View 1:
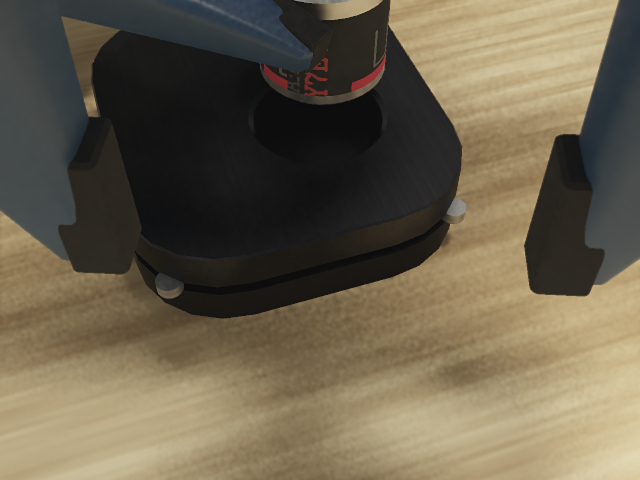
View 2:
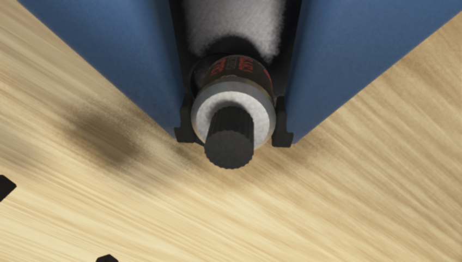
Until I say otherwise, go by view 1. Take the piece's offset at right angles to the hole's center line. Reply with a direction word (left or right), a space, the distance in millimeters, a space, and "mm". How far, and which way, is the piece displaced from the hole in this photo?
right 0.9 mm
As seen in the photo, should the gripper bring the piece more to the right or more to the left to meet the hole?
It should bring it more to the left.
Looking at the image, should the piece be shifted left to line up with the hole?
Yes
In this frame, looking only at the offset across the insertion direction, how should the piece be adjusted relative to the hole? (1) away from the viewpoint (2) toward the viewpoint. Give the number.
2
